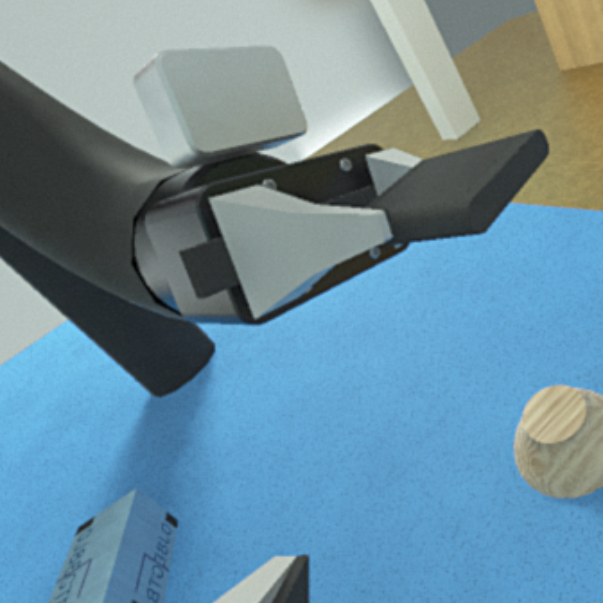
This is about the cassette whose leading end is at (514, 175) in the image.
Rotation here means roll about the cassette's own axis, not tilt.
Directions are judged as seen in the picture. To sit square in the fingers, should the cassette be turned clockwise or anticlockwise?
clockwise
